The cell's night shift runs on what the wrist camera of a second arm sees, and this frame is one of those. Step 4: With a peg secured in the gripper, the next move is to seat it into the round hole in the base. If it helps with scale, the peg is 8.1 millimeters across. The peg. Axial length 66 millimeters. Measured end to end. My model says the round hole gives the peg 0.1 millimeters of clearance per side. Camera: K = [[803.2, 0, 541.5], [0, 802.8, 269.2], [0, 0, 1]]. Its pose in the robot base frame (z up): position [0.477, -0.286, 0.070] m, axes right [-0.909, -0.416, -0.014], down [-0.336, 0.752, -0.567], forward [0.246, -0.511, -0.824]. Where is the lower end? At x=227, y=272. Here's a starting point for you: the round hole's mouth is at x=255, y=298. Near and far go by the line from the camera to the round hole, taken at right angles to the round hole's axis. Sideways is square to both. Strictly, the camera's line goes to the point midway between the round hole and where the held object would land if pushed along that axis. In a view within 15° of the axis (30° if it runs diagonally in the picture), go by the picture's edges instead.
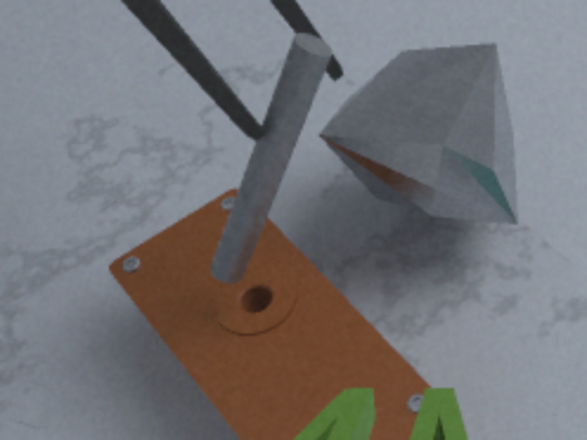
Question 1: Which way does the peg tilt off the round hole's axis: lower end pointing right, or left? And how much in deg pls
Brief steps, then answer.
Lower end at x=227, y=272
50 mm back along its center line: x=288, y=109
If it were straight, that would be at x=142, y=130
The difference has a component of 140.2 px right
At about 4.97 px/mm, that's 140.2 / 4.97 = 28.2 mm
Its upper end leans asin(28.2 / 50) = 34° that way, so its lower end points left
=> Left, 34°
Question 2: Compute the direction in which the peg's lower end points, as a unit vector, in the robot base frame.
[0.32, 0.47, -0.82]
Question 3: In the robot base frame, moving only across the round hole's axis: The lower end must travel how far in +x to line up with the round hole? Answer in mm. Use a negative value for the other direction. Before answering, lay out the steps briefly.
Move right ≈ 2.7 mm, along [-0.51, -0.86, 0.00]
Move away from the camera ≈ 0.0 mm, along [0.86, -0.51, 0.00]
x: 2.7 × -0.51 + 0.0 × 0.86 = -1.4 mm
=> -1.4
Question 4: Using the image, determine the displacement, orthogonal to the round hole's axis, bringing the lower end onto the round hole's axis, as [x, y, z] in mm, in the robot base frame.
[-1.4, -2.3, 0.0]
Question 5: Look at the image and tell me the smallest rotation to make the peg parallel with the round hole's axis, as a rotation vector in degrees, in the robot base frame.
[-28, 19, 0]
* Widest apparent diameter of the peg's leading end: 35 px
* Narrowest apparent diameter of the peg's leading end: 21 px
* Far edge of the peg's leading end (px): x=221, y=260
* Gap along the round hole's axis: 14.7 mm
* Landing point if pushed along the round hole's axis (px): x=245, y=303
